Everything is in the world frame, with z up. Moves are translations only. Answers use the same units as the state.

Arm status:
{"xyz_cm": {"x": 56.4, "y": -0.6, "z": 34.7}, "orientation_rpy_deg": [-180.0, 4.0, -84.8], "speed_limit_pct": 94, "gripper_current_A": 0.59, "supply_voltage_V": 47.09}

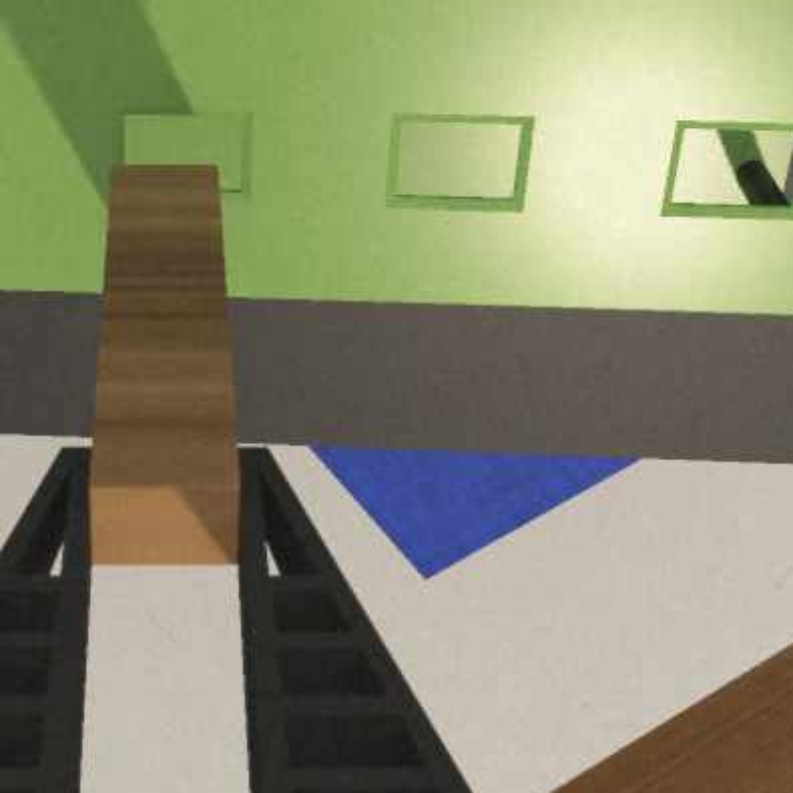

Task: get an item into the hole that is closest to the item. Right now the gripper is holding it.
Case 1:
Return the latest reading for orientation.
[-180.0, 4.0, -84.8]
